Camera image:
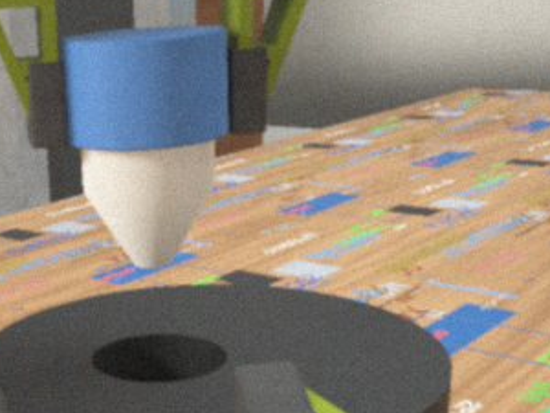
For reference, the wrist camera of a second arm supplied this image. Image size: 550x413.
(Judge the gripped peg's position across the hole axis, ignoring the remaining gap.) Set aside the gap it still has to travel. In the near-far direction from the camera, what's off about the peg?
It's too far from the camera.
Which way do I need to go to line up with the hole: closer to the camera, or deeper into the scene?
Closer to the camera.
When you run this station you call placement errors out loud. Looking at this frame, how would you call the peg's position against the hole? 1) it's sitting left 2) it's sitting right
1
